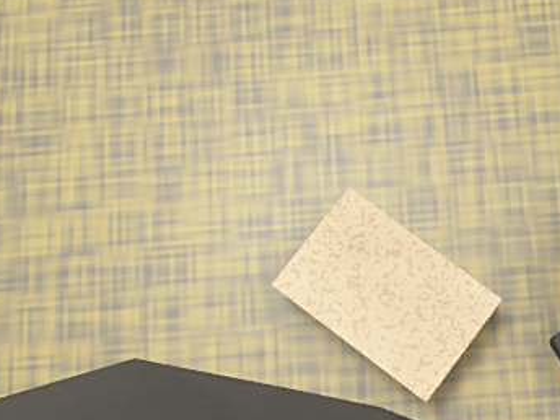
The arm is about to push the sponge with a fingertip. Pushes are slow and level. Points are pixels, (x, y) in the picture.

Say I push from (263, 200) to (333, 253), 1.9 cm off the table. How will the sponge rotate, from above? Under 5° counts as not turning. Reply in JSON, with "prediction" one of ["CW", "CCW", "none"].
{"prediction": "none"}
